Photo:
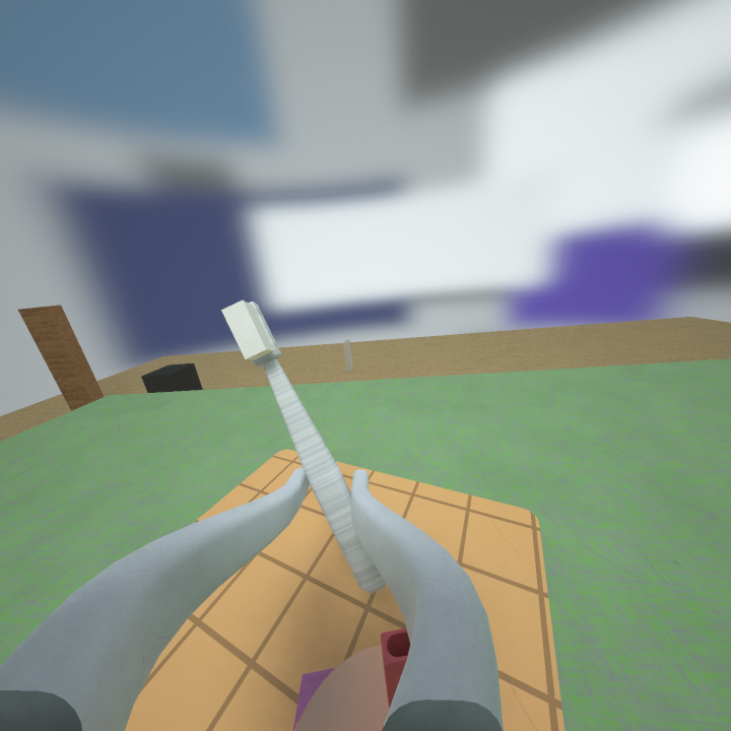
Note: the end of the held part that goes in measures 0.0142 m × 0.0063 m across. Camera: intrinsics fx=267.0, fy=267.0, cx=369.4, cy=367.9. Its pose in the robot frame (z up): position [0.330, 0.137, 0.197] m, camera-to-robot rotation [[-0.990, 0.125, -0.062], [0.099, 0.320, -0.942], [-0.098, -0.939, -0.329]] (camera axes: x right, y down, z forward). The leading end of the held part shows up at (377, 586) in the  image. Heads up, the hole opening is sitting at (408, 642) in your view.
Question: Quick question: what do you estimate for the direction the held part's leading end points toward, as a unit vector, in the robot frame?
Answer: [-0.31, 0.31, -0.90]

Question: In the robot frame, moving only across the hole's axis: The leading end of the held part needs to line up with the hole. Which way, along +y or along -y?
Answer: +y

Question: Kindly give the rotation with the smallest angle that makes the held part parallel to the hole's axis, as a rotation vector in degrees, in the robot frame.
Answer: [-1, -17, -6]

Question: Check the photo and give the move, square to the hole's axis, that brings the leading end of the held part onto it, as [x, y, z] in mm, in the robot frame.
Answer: [-8.4, 22.1, 7.4]

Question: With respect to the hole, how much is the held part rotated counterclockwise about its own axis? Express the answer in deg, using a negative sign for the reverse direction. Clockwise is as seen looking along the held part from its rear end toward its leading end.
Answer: -3

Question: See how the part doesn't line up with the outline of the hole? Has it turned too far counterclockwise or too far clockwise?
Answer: clockwise

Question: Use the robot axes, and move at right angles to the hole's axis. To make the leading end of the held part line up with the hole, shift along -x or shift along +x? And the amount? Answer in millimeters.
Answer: 8.4 mm -x

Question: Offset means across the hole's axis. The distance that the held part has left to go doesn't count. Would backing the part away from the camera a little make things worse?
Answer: Yes

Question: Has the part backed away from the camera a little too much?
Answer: Yes

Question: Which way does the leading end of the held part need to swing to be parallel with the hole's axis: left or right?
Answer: left

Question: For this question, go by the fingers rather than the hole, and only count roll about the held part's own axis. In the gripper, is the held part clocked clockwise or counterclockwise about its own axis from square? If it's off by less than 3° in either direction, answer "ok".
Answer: ok

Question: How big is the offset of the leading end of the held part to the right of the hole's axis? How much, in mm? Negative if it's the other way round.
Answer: -9.1

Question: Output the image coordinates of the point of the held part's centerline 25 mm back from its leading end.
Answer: (353, 535)

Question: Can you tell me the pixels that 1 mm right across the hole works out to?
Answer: 2.8

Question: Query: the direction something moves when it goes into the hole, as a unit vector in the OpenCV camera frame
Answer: [0.12, 0.99, 0.01]

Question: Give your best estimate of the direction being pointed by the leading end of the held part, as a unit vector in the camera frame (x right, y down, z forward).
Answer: [0.43, 0.90, 0.02]

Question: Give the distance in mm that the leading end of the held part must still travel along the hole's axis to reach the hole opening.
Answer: 2.0 mm

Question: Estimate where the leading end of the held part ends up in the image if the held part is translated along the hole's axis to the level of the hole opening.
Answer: (378, 591)

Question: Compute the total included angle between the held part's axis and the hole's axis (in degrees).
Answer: 18
